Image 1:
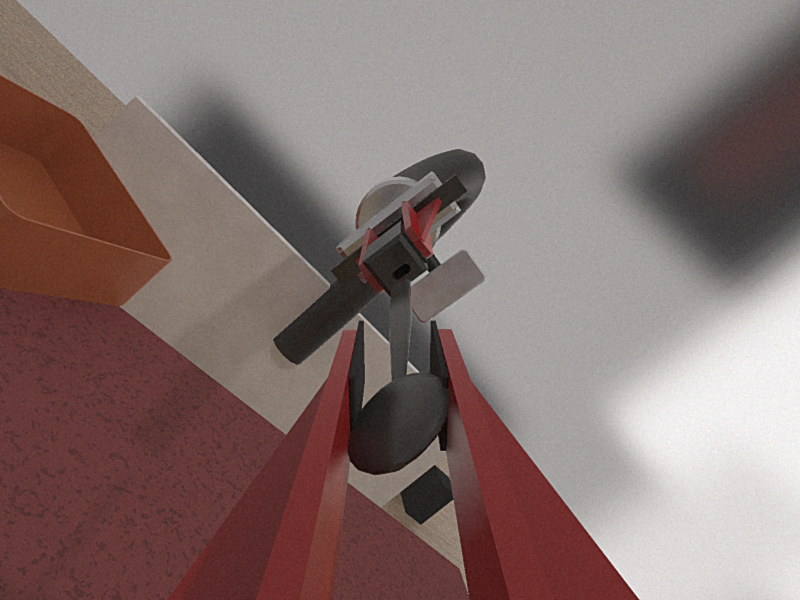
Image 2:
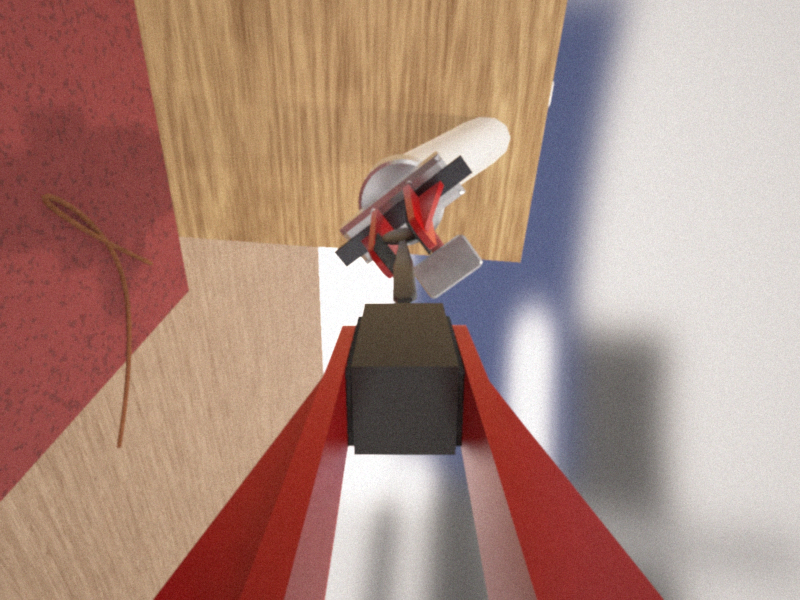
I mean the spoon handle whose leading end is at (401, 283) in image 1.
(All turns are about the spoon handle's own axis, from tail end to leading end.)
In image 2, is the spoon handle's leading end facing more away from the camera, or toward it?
Toward

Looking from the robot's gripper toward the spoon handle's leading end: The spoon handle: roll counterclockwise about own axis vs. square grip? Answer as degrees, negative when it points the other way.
+28

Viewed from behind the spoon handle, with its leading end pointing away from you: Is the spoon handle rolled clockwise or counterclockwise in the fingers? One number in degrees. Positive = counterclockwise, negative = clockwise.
+28
